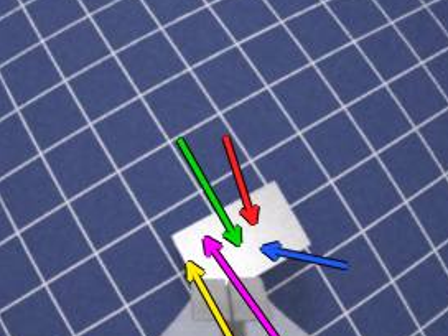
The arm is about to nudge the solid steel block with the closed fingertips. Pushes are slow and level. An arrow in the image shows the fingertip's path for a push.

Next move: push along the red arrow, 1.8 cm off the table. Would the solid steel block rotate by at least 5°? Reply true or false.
true
